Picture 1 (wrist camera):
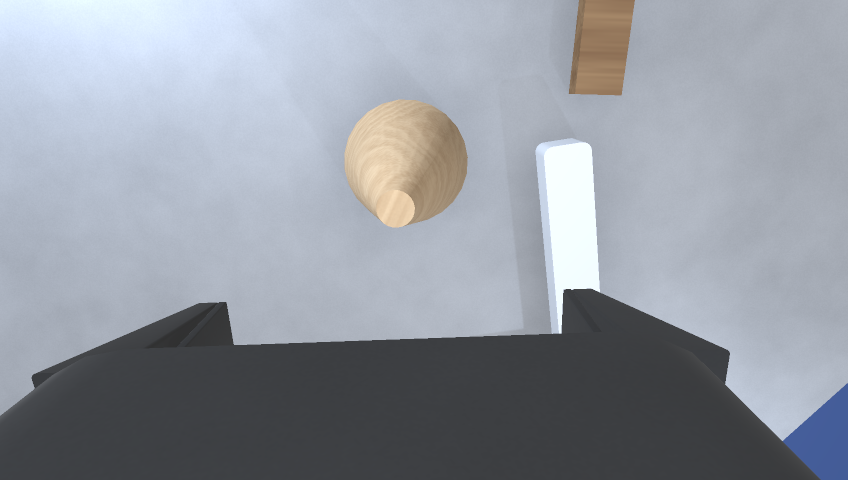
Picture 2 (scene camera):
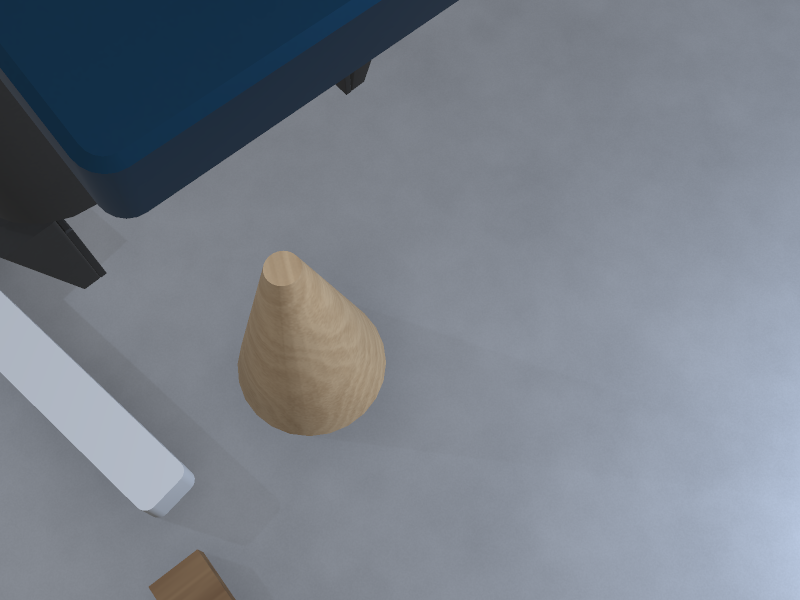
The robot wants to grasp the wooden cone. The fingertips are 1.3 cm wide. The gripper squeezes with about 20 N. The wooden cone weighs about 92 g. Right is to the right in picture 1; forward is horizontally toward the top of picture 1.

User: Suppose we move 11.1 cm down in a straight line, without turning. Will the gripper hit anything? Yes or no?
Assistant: Yes
